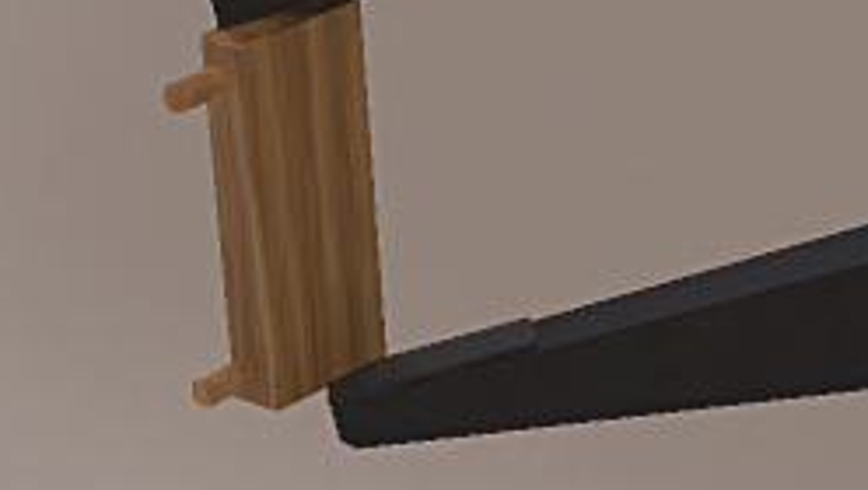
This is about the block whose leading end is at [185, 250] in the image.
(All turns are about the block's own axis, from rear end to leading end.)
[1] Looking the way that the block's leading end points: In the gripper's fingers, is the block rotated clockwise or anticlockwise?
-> anticlockwise

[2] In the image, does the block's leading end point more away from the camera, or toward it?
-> toward

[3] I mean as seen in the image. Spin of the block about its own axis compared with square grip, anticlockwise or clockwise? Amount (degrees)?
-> 15.9 degrees clockwise
